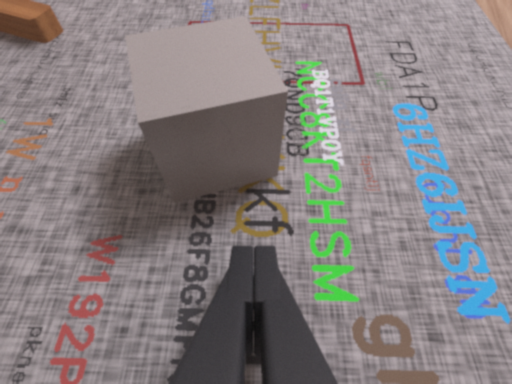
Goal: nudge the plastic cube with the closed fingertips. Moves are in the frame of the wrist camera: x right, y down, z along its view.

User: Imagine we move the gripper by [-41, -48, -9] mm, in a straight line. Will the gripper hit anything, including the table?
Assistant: Yes

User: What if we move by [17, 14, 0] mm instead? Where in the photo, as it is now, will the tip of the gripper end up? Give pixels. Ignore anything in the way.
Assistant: [296, 304]

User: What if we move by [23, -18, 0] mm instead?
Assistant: [311, 223]
